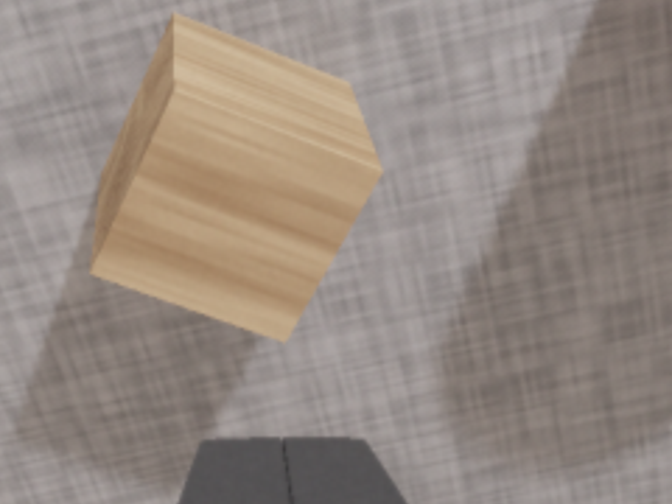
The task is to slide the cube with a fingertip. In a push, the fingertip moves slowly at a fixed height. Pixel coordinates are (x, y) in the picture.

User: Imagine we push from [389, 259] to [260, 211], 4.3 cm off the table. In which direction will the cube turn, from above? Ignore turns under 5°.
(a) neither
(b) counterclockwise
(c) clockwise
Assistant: a
